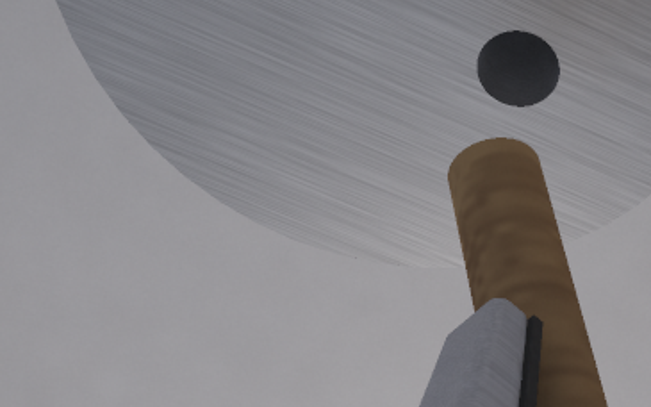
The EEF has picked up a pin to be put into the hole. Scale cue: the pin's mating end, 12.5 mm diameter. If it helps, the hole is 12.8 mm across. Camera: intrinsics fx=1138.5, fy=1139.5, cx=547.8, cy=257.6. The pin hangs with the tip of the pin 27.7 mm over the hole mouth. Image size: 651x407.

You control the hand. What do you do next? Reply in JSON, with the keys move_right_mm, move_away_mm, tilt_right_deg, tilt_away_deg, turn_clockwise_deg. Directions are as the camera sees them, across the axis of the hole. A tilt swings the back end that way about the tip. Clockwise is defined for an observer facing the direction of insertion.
{"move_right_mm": 0.5, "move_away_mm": -0.8, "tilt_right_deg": -19, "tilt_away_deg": -11, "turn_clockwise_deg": 0}
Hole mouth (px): [518, 69]
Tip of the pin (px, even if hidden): [492, 166]
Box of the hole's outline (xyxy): [476, 30, 559, 106]
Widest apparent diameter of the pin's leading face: 76 px
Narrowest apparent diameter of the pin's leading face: 53 px
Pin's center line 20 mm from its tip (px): [520, 280]
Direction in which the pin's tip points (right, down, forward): [-0.20, -0.75, 0.63]
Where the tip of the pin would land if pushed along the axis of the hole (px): [513, 73]
